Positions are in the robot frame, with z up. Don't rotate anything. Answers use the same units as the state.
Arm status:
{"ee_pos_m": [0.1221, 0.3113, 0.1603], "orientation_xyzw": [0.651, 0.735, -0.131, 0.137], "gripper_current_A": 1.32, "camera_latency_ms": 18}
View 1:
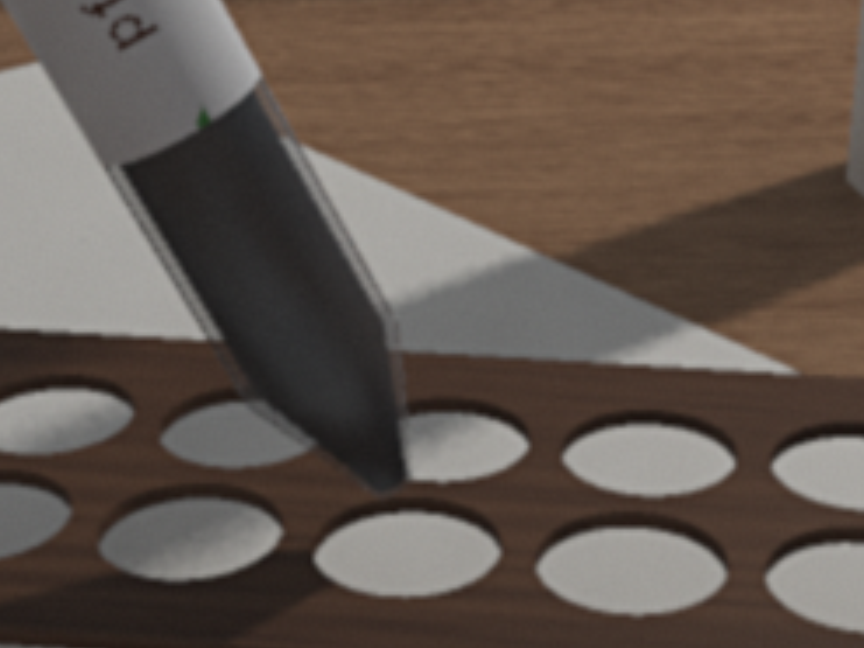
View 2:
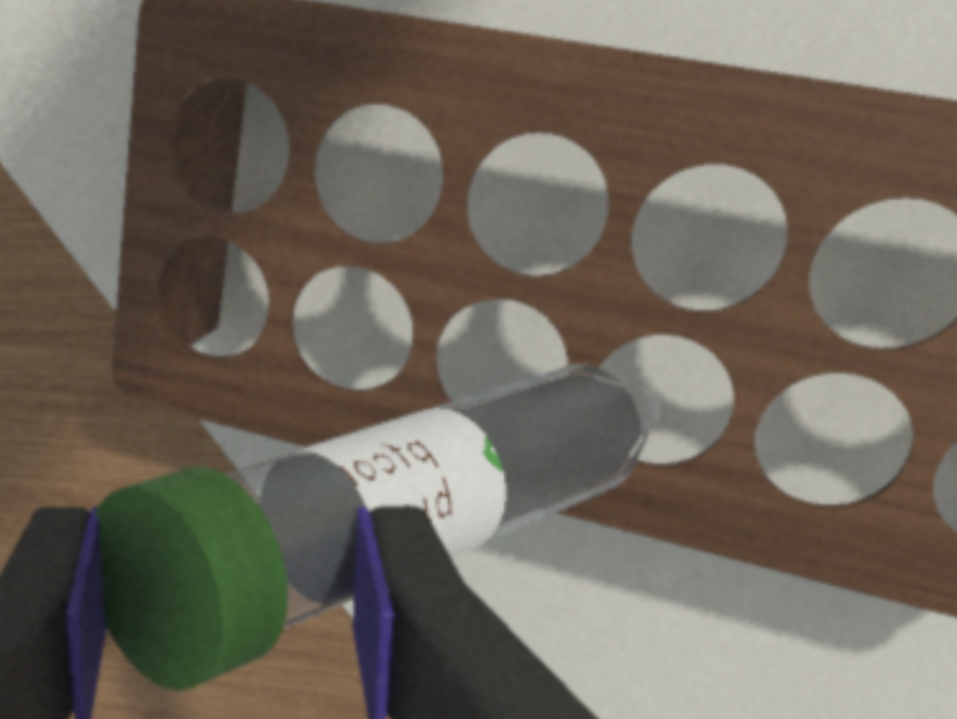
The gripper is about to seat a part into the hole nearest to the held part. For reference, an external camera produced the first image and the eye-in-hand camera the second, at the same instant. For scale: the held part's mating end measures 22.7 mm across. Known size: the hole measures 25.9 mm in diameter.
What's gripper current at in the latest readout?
1.32 A
